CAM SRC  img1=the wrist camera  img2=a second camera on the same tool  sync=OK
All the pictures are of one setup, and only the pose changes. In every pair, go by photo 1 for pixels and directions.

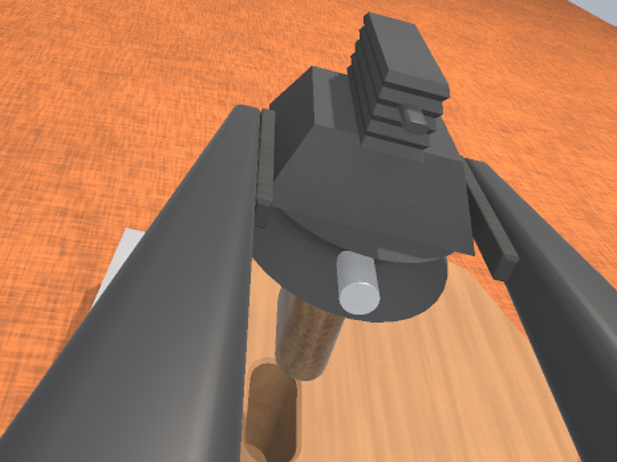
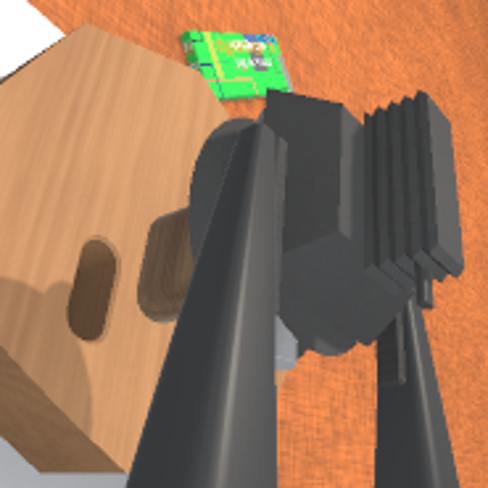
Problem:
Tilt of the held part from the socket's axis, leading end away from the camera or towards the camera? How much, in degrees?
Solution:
0 degrees

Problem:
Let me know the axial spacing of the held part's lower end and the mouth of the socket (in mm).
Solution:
19 mm

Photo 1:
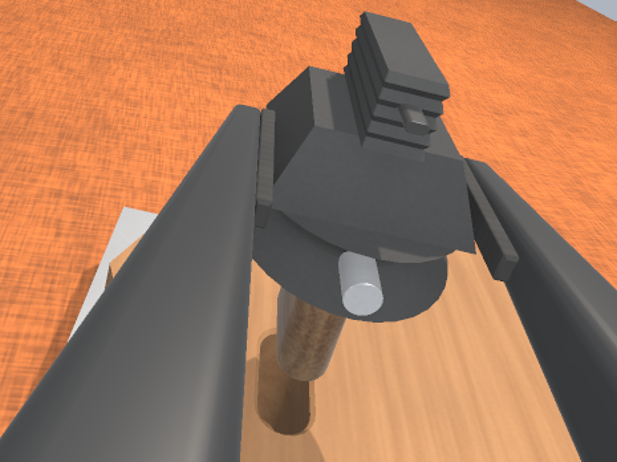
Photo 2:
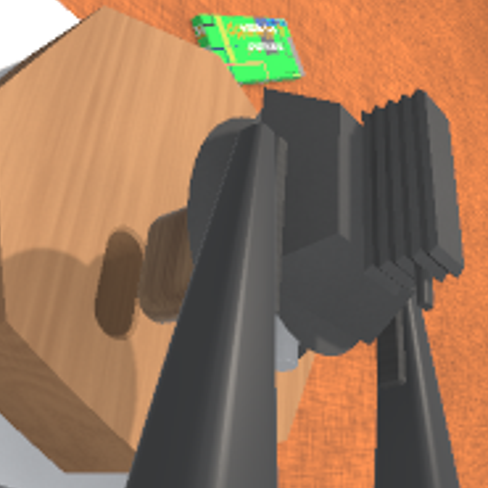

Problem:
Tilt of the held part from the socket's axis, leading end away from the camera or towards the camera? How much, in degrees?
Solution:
0 degrees

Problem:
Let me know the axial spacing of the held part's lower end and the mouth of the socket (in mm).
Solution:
11 mm

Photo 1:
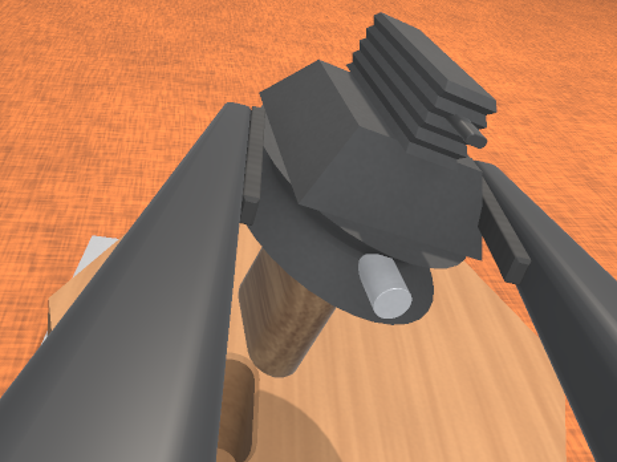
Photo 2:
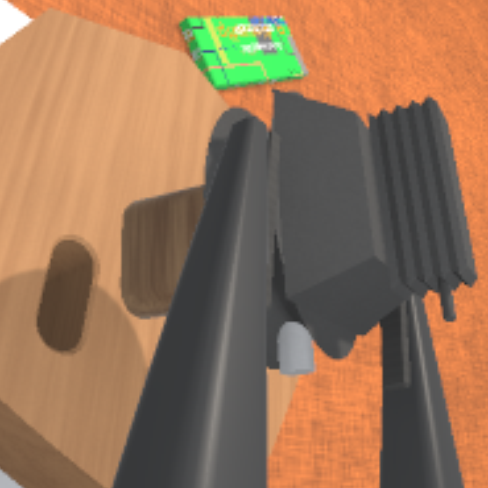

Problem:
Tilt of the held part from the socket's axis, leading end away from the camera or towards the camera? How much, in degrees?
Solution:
towards, 3 degrees

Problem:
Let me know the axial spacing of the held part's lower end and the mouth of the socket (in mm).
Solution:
14 mm

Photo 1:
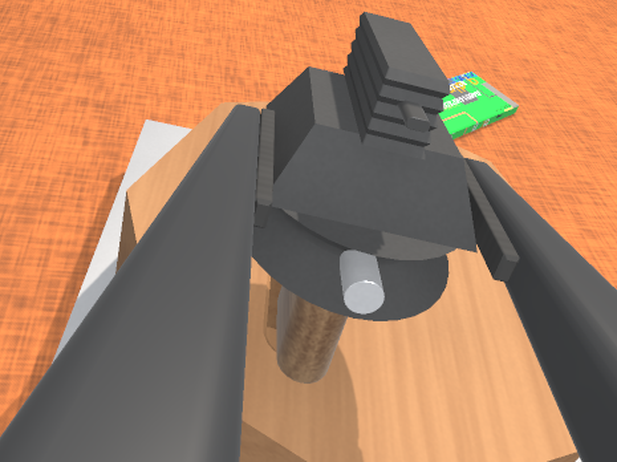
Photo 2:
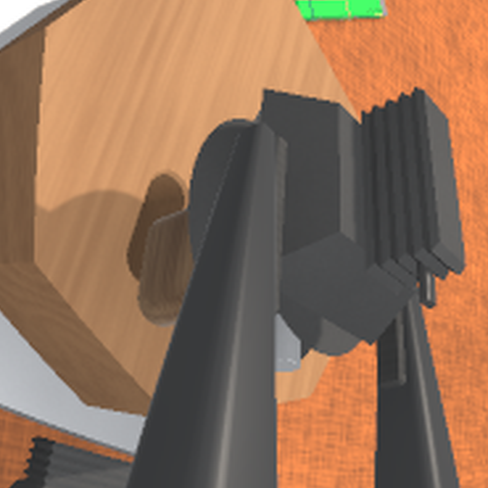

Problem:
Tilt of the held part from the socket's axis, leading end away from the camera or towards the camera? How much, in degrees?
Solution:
towards, 12 degrees

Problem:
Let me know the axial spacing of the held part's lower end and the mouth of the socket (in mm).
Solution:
4 mm
